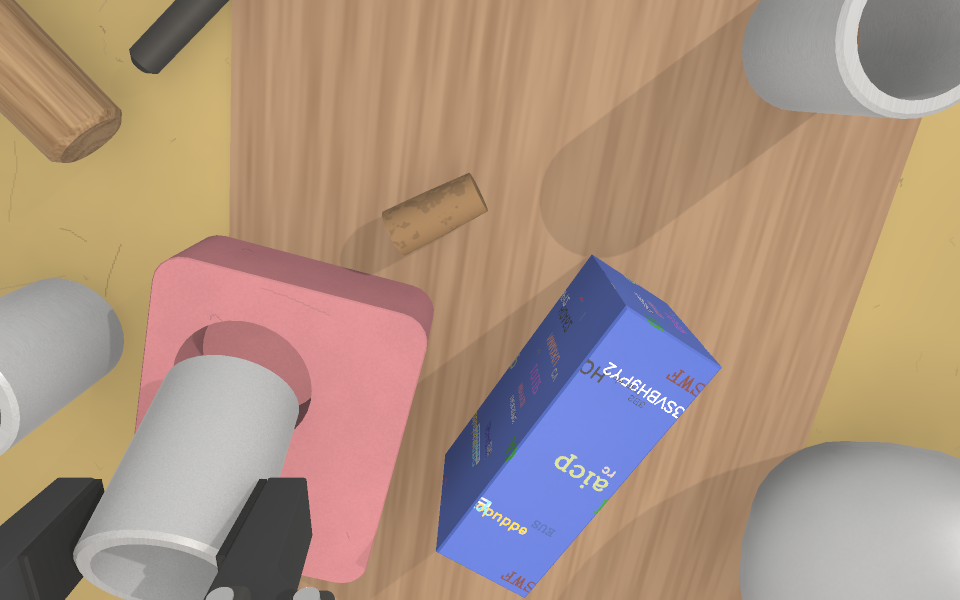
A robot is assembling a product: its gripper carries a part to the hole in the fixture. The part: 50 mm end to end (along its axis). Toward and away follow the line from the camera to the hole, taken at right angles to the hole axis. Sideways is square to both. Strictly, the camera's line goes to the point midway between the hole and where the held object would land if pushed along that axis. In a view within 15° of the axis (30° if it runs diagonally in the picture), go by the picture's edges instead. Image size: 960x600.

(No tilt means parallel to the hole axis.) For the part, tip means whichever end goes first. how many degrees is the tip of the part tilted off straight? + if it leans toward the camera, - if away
+18°
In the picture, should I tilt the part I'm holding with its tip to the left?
No
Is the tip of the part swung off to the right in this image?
No.
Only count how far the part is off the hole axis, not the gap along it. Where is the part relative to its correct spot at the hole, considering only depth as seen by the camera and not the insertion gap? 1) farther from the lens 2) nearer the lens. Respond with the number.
1
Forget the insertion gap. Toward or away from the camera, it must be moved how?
Toward the camera
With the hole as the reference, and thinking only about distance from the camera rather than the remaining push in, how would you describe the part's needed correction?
Closer to the camera
